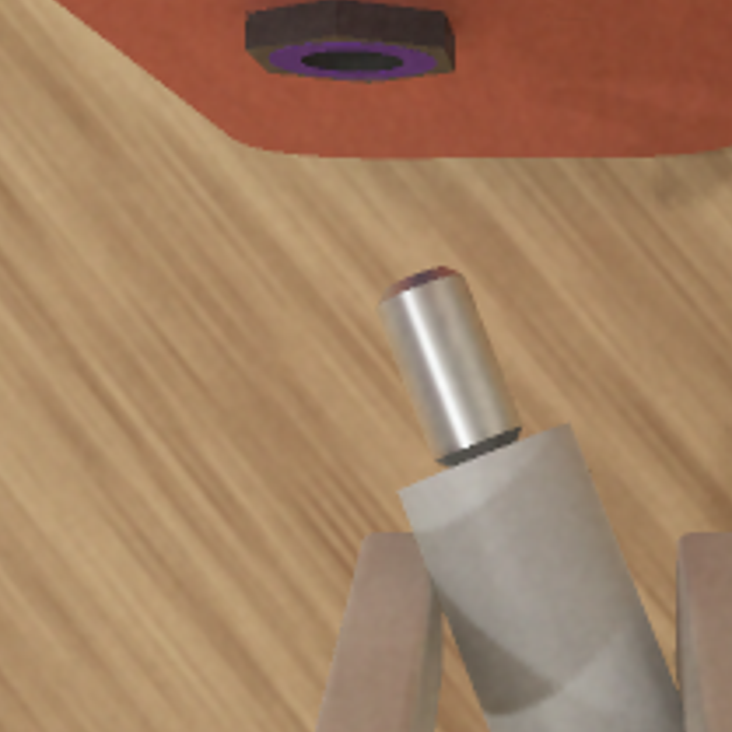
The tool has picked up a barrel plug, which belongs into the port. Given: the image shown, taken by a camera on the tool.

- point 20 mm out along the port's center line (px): (347, 401)
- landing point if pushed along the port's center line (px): (417, 59)
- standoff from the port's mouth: 12.9 mm
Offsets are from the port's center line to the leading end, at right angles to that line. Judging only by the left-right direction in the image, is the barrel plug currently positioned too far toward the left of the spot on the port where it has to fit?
No
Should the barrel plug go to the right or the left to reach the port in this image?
The left
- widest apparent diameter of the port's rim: 104 px
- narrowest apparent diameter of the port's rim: 22 px
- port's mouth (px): (353, 61)
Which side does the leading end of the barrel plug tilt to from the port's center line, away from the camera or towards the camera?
away
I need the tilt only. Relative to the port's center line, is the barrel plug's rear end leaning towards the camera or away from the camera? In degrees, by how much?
towards, 3 deg
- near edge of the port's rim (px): (352, 49)
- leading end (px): (414, 279)
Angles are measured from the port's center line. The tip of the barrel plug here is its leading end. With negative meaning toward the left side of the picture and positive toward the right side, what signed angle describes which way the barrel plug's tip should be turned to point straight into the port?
+22°
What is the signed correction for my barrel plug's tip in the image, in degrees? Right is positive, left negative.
22°
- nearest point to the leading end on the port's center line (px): (349, 279)
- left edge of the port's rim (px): (300, 59)
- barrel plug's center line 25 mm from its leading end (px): (575, 690)
